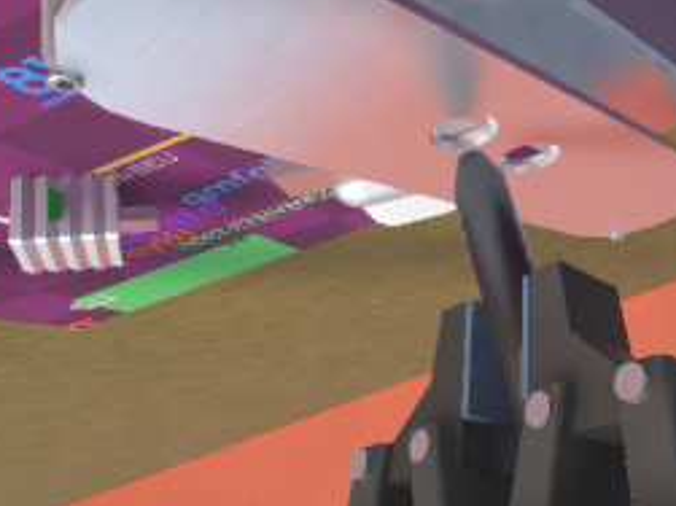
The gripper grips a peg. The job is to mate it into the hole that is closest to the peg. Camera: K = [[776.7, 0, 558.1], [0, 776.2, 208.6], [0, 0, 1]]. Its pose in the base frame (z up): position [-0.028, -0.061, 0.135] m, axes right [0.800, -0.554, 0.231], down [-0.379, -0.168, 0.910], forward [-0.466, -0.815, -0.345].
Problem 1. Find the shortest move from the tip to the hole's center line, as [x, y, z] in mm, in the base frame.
[-0.2, 0.5, 0.0]
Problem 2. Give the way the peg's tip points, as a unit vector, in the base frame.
[-0.09, -0.02, -1.00]
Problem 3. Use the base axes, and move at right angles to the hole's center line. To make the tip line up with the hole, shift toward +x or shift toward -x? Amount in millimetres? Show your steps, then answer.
Move to the right ≈ -0.5 mm, along [0.81, -0.58, 0.00]
Move further from the camera ≈ -0.3 mm, along [-0.58, -0.81, 0.00]
x: -0.5 × 0.81 + -0.3 × -0.58 = -0.2 mm
So: -x, 0.2 mm
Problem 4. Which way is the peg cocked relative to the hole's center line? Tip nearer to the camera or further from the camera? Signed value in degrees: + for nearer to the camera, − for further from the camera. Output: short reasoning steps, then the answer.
Tip at (471,158)
30 mm back along its center line: (518,317)
If it were straight, that would be at (507,324)
The difference has a component of 2.8 px nearer to the camera
At about 1.42 px/mm, that's 2.8 / 1.42 = 2.0 mm
Its back end leans asin(2.0 / 30) = 4° that way, so its tip points further from the camera
So: -4
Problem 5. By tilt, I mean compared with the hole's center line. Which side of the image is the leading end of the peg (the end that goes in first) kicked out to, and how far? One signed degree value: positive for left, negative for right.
3°
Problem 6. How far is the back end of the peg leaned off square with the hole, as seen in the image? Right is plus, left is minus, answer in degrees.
3°
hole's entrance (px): (463,133)
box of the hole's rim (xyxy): [435, 118, 491, 147]
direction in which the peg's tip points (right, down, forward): [-0.29, -0.87, 0.40]
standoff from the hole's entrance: 4.9 mm
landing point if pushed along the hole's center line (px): (466,133)
